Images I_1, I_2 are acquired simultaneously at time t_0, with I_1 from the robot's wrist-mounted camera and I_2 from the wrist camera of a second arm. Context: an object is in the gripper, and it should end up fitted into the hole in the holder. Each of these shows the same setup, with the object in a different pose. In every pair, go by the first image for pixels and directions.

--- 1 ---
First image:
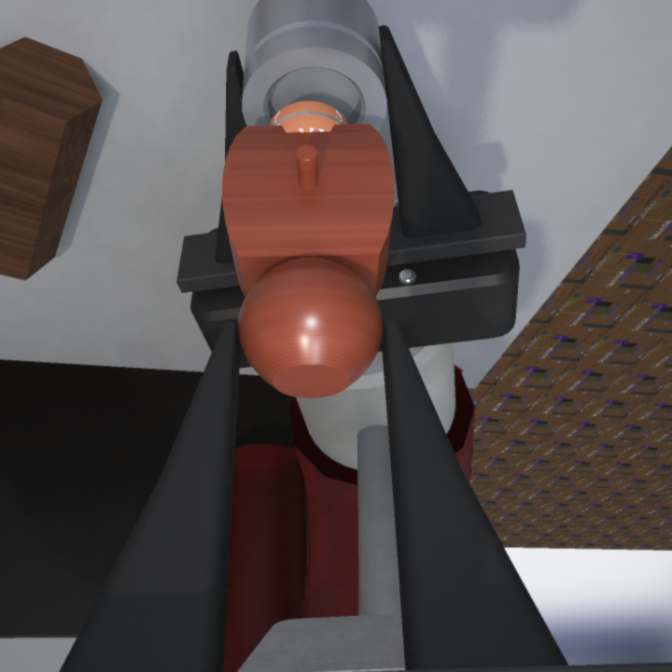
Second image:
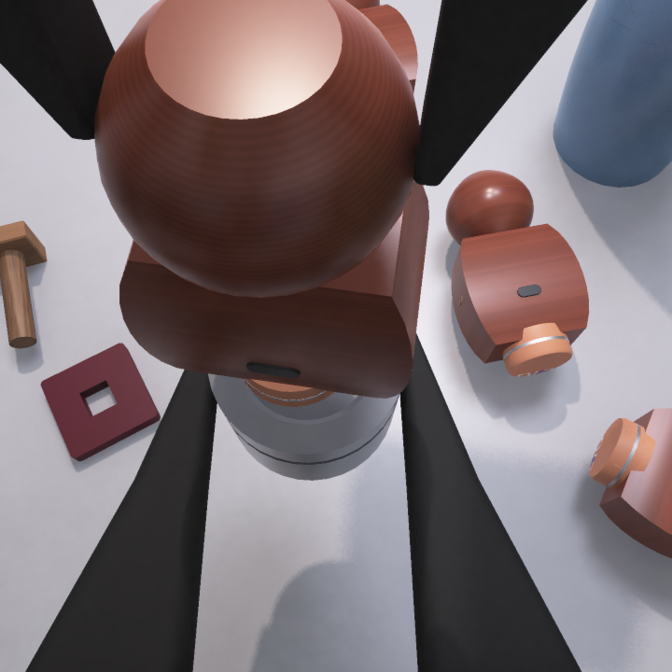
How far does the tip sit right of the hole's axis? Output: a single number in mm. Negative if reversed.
-1.4

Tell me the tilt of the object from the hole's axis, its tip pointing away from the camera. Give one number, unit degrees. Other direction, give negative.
0

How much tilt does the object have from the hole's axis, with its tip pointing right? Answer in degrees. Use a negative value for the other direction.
0

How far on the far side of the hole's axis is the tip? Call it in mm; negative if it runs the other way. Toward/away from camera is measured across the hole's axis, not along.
+1.5
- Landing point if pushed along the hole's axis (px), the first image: (308, 115)

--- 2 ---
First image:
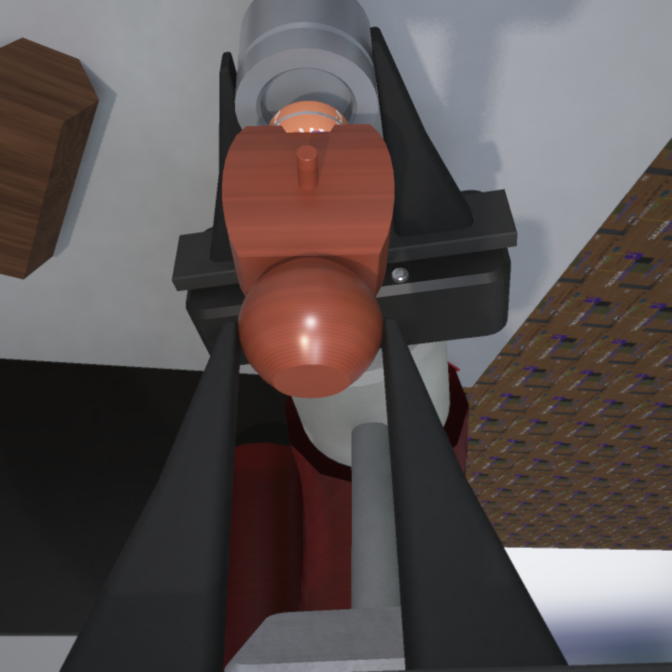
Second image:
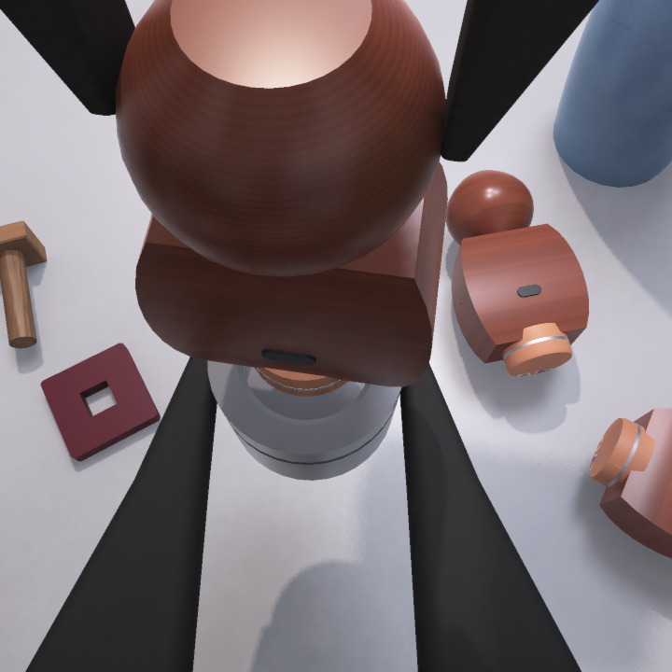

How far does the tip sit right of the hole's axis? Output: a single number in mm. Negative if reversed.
+0.5

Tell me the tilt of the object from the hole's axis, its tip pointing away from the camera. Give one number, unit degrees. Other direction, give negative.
0

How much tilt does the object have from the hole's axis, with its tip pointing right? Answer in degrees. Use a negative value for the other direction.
0

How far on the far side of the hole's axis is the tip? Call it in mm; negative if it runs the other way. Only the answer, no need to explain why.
0.0
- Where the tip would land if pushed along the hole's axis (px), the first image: (308, 110)

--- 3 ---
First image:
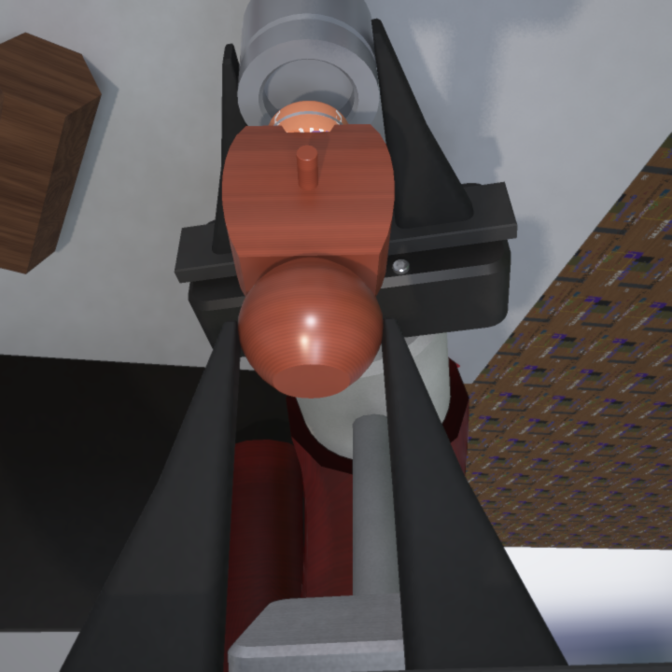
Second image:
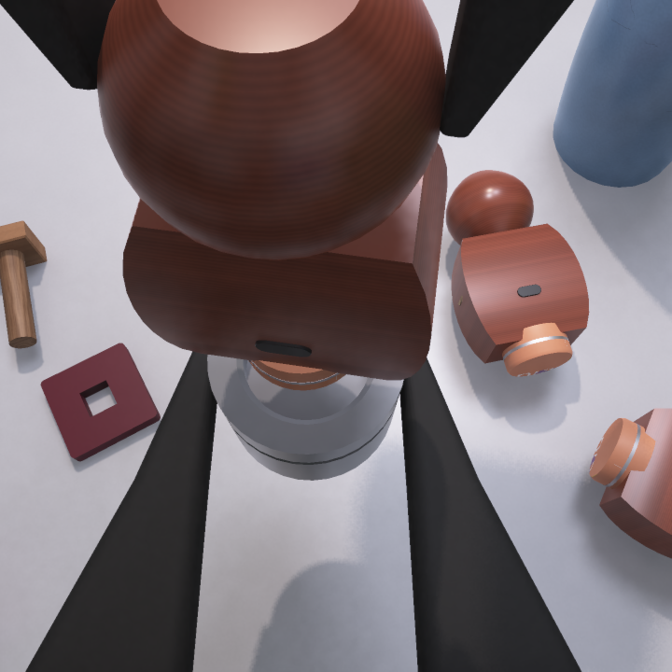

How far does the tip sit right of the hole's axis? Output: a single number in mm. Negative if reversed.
0.0

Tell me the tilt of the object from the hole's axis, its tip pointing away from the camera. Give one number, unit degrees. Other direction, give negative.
0

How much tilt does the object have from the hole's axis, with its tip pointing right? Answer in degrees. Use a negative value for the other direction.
0

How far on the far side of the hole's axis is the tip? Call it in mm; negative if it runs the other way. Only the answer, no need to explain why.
0.0
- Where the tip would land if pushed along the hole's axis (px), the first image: (308, 101)

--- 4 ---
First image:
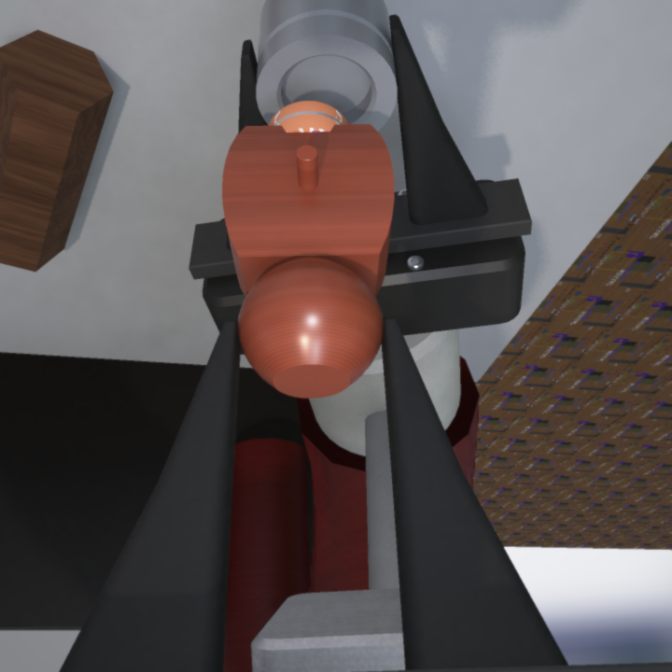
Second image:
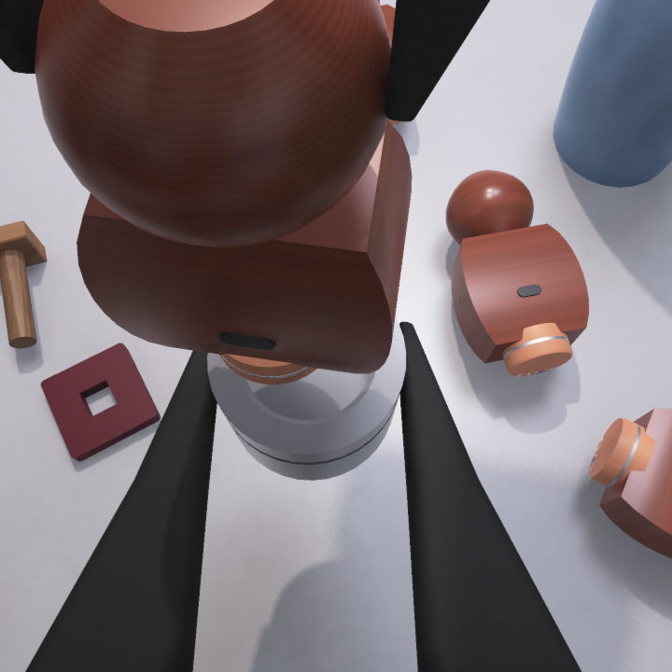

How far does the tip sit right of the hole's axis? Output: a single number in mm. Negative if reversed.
-4.4

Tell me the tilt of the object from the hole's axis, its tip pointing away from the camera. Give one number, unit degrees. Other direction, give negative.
0

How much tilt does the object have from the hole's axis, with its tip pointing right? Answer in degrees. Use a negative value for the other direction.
0

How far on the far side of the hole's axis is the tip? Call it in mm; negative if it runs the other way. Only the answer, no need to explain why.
+0.1
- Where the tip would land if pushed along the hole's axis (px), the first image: (308, 98)
